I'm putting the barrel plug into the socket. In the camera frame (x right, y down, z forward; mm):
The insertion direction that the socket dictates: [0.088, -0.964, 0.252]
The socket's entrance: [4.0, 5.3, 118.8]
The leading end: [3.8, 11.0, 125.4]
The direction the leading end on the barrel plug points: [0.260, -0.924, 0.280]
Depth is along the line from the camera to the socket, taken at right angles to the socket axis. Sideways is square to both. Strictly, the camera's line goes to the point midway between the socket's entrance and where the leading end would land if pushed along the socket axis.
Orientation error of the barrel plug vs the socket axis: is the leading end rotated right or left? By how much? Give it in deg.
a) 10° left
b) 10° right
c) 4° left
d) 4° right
b
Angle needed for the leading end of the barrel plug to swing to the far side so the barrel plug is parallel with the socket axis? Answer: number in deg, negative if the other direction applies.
-2
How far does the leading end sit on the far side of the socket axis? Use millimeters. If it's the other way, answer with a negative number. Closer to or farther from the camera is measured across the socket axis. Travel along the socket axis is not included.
7.9
